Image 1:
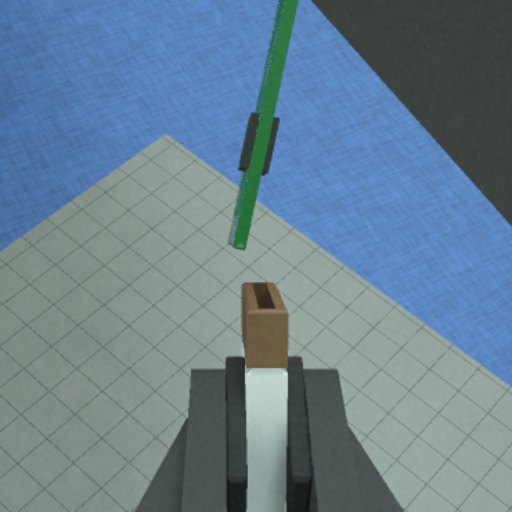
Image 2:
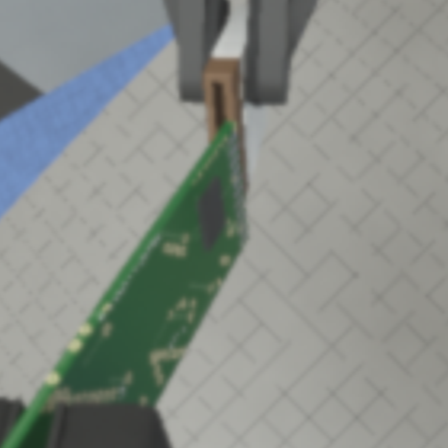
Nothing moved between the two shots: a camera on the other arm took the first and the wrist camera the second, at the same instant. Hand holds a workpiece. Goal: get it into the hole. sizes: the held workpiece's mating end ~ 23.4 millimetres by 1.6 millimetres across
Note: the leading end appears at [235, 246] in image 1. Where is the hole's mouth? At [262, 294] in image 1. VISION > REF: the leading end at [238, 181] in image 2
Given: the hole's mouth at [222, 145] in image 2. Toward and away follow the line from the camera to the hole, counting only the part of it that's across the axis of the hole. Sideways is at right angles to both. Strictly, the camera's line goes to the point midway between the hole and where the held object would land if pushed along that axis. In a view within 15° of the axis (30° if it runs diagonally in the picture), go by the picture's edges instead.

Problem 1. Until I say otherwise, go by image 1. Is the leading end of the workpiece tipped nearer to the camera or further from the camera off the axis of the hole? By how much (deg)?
nearer, 4.1°
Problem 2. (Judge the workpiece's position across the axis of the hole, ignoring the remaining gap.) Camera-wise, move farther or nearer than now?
Nearer
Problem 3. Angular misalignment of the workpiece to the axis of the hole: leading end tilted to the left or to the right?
left
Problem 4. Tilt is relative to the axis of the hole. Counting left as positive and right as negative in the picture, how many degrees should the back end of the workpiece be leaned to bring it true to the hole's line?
11.8°
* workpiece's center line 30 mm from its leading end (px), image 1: [283, 20]
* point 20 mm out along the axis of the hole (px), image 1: [264, 140]
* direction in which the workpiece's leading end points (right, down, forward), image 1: [-0.21, 0.97, 0.13]
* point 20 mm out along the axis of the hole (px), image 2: [198, 214]
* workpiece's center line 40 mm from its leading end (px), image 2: [129, 358]
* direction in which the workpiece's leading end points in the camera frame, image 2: [0.26, -0.55, 0.79]
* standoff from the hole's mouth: 6.1 mm
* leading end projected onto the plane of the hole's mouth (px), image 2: [244, 161]
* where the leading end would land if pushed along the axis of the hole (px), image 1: [235, 291]
